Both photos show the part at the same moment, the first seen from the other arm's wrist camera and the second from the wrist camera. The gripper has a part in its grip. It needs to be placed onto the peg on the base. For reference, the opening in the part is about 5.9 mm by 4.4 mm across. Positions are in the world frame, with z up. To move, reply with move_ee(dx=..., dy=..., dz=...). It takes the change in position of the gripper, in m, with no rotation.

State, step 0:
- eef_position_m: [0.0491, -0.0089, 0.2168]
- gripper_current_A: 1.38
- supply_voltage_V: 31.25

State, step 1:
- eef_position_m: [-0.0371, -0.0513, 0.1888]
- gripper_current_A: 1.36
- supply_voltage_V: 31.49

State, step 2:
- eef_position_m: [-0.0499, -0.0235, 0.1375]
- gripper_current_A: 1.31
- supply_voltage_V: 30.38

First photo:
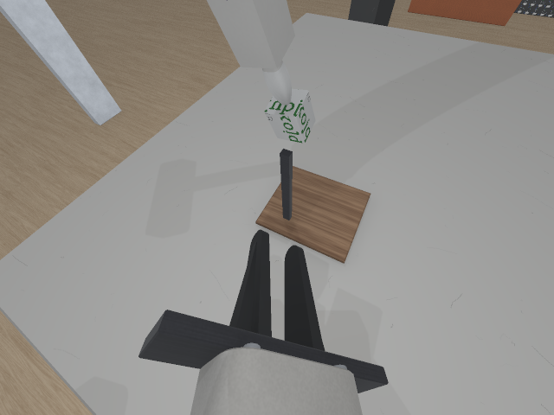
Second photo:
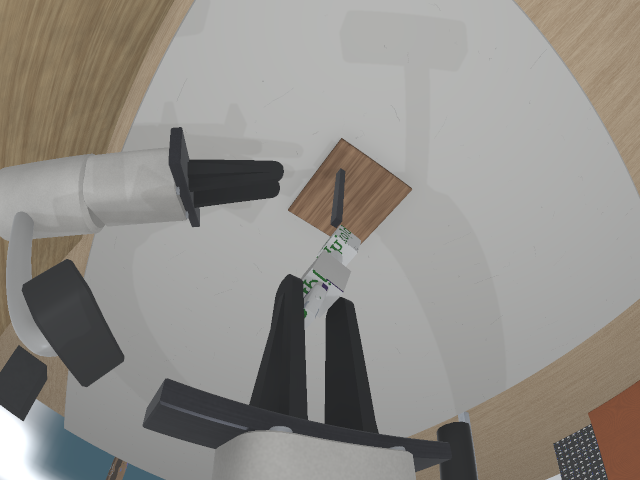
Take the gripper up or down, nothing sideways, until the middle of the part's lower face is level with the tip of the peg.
move_ee(dx=0.0000, dy=0.0000, dz=-0.0106)
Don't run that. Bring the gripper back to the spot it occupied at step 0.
move_ee(dx=0.0990, dy=0.0146, dz=0.0793)
